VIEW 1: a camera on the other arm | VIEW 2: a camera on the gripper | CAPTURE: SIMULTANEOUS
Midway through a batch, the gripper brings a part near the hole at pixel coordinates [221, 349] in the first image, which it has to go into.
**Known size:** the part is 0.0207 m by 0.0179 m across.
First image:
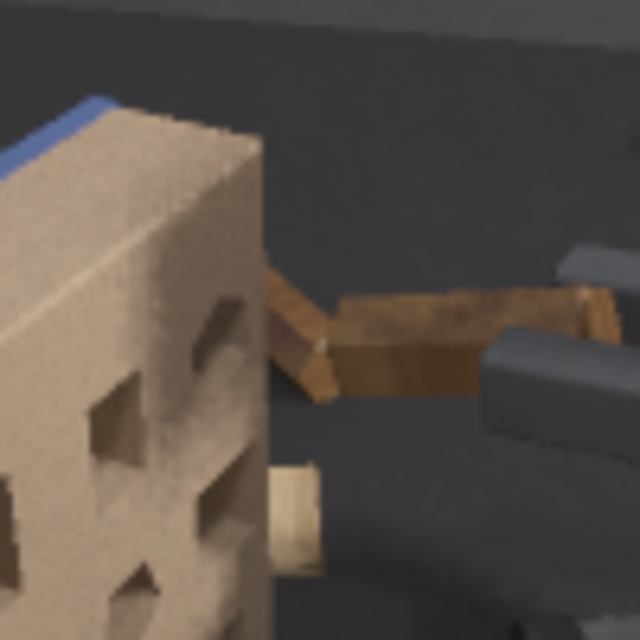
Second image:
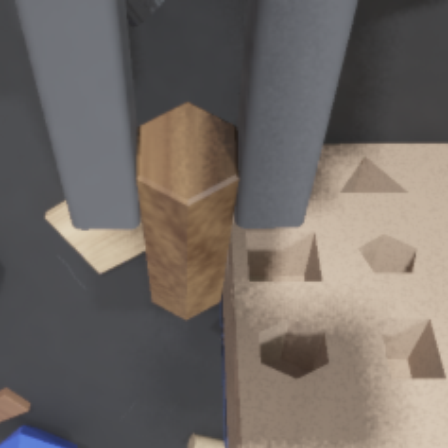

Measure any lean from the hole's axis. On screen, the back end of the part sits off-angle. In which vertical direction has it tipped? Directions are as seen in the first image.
Up

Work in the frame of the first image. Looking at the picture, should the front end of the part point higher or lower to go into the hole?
higher

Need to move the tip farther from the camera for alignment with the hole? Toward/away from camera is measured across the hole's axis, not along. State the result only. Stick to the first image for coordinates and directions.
No

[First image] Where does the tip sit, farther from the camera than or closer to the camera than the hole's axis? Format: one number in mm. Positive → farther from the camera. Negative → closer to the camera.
+30.9

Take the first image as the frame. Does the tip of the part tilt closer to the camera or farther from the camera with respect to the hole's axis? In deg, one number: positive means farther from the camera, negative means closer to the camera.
+12
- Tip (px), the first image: (353, 348)
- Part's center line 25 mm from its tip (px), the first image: (472, 344)
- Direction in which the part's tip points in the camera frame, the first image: [-0.81, 0.02, 0.59]
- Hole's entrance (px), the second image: (293, 347)
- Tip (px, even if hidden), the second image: (186, 284)
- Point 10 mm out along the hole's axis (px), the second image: (299, 322)
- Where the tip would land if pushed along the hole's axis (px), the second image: (186, 312)
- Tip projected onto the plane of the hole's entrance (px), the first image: (302, 334)

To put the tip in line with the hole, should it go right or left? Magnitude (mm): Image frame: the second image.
Right, 30.3 mm

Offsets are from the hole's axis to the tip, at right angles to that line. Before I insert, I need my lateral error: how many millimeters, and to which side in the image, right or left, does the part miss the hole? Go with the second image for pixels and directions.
30.3 mm, left
